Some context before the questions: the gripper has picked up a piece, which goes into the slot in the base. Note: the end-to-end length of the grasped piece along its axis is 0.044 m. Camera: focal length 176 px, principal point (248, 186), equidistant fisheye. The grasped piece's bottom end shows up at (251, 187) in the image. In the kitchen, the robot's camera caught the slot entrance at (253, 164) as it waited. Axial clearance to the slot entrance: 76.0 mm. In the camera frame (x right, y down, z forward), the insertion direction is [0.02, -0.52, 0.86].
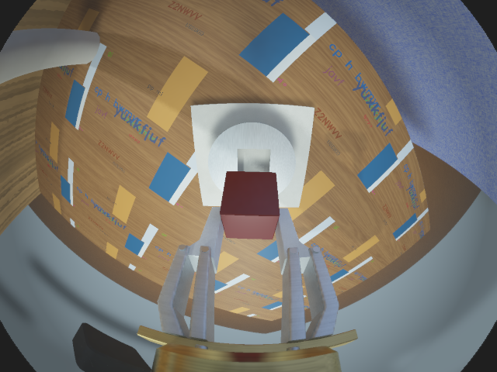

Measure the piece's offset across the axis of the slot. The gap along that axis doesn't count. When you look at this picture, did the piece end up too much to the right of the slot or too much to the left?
left

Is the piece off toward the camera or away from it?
toward

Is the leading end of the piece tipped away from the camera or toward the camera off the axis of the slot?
Toward

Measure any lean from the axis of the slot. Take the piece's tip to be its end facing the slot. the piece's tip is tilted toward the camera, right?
yes

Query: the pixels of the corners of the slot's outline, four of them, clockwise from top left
(237, 148), (270, 149), (268, 178), (237, 178)

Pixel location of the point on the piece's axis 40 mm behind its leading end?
(249, 224)

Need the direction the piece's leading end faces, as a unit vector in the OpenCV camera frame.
[0.04, -0.76, 0.65]

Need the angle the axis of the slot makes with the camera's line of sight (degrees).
24.1°

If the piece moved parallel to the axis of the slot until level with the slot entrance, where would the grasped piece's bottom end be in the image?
(251, 157)
